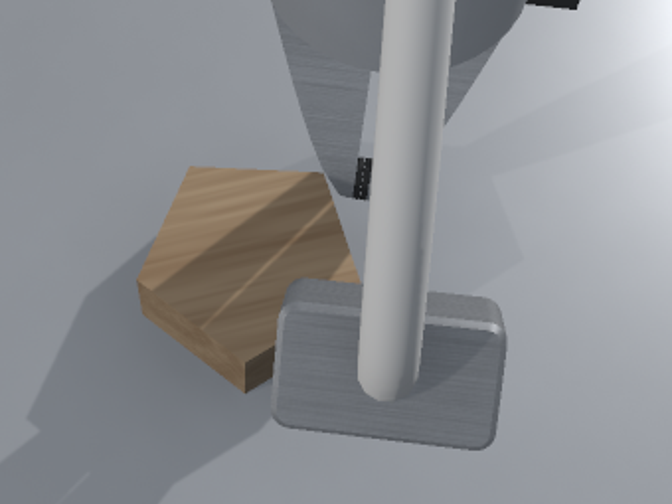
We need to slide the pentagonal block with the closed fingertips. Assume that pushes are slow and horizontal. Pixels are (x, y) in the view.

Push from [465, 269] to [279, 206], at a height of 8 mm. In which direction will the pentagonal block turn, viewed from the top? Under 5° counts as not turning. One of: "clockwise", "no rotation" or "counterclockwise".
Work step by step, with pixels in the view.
In the view, it goes mostly left.
The center of mass is at [251, 270]. Projected to the push's height, it's at [251, 278].
The push's line passes above the center of mass.
Pushing left, above the center of mass, turns it counterclockwise.
Answer: counterclockwise
